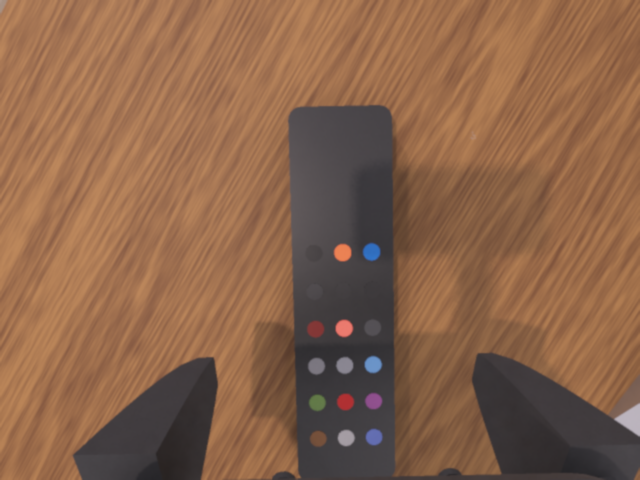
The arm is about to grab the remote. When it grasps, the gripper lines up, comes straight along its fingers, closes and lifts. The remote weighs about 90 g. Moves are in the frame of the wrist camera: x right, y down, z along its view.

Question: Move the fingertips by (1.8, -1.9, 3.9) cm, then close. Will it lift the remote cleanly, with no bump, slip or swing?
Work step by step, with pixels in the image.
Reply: Open fingertips: (281, 297) and (480, 294)
Their height above the table: 0.7 cm
Way in: clear.
The fingers overlap it by 1.3 cm from their tips.
Width at the pads: 4.1 cm
Once gripped, the pads press on it head-on.
Weight: about 90 g
Center of mass: (342, 295)
The pads can hold that.
Answer: Yes

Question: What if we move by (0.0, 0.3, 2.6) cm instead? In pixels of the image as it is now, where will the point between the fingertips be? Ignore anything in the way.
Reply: (341, 356)

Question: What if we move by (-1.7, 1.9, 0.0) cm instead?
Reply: (296, 422)
